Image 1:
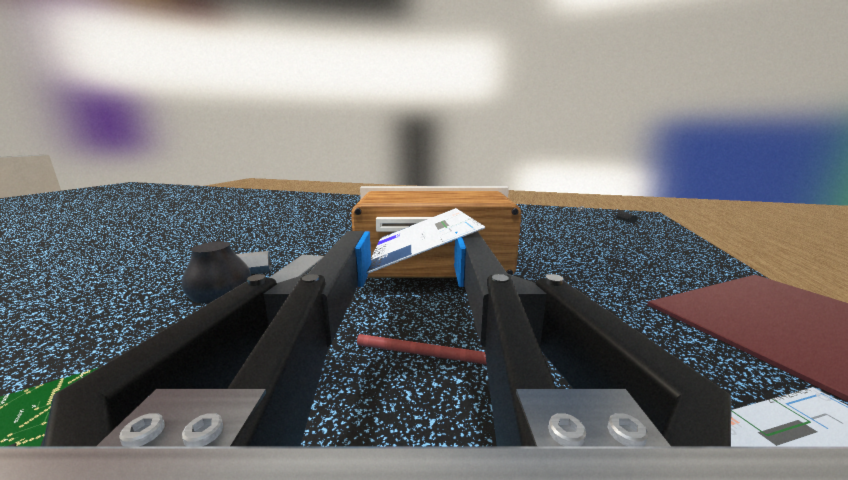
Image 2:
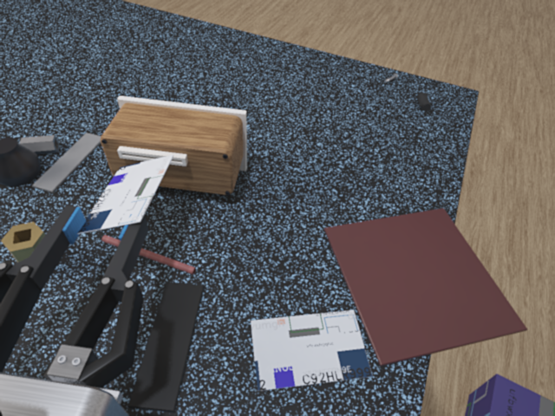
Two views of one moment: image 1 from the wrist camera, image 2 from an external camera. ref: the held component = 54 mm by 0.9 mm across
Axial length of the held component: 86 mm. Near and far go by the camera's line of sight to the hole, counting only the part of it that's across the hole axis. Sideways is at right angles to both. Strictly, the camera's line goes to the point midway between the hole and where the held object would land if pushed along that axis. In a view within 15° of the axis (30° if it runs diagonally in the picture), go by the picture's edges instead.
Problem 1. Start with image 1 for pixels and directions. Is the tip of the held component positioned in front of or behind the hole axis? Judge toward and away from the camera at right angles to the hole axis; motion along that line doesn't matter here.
In front
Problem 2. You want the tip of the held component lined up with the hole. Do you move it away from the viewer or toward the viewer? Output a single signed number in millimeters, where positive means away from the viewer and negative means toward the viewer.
4
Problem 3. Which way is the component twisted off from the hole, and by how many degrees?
Counterclockwise, 21°
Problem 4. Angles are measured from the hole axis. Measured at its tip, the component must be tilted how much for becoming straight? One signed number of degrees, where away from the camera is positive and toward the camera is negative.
-8°
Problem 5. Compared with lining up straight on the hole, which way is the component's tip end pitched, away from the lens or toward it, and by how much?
Away from the lens, 8°
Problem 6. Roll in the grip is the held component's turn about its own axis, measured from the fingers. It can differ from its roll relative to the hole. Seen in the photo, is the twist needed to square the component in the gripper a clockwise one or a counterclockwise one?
It's a clockwise twist.
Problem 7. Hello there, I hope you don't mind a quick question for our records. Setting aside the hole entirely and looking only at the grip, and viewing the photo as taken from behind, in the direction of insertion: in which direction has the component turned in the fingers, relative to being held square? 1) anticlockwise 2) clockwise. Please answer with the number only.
1
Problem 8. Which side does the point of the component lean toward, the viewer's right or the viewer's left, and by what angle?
The viewer's left, 2°
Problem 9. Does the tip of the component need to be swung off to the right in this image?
Yes.
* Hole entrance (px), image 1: (420, 225)
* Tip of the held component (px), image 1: (418, 223)
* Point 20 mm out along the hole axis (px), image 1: (420, 233)
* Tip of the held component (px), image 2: (146, 161)
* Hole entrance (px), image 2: (151, 158)
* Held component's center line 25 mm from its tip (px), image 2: (136, 178)
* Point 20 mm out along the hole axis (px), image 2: (144, 173)
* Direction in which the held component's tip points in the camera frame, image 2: [0.08, -0.64, 0.76]
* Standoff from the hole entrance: 9 mm
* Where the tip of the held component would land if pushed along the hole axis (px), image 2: (149, 155)
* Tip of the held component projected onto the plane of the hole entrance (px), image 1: (418, 220)
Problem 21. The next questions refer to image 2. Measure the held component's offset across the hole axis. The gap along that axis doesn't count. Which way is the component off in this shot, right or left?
It's off to the left.
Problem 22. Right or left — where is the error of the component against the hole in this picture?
Left
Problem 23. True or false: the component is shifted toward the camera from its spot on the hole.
True
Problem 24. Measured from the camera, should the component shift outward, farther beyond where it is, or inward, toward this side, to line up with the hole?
Outward
